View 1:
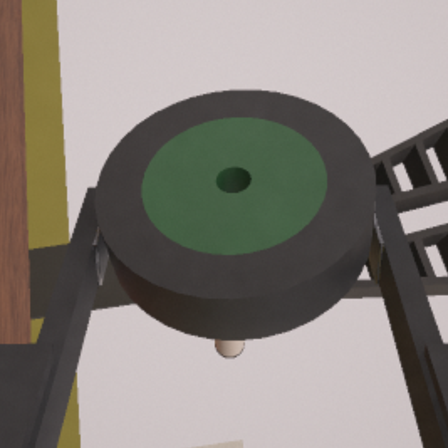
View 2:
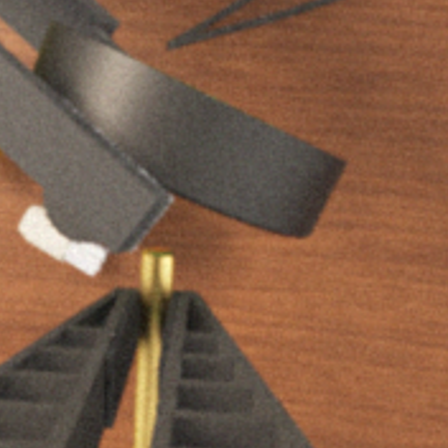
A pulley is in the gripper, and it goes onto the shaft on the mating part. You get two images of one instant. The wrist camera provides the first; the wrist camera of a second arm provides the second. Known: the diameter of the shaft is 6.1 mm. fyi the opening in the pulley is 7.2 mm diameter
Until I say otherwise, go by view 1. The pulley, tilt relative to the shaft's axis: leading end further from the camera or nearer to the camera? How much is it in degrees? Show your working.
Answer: If it were straight, the pulley would be seen about 18° from end-on
It's seen about 39° from end-on
Its rear end leans 39 - 18 = 21° further from the camera, so its leading end points nearer to the camera
So: nearer, 21°

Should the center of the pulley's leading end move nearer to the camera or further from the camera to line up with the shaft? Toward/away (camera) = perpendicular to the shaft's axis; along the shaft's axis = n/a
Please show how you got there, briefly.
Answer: View 1: leading end at (239, 226), shaft at (232, 253)
View 2: leading end at (168, 170), shaft at (158, 249)
Let g be the gap along the axis, d the offset away from view 1's camera, and s the offset to the right in view 1
s ≈ 1.3 mm
In view 1 it looks 5.7 mm out along the axis: 0.28 g + 0.96 d - 0.01 s = 5.7
In view 2 it looks 14.3 mm out along the axis: 0.98 g - 0.07 d - 0.17 s = 14.3
Solving: g = 14.9 mm, d = 1.6 mm
So: nearer
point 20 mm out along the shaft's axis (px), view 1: (233, 226)
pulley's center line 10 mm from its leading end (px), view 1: (235, 195)
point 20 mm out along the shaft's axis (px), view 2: (164, 140)
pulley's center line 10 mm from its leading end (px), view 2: (192, 118)
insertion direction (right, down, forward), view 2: [-0.06, 0.97, 0.25]
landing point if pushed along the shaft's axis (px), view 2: (164, 251)
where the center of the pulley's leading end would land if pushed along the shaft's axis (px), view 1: (238, 246)
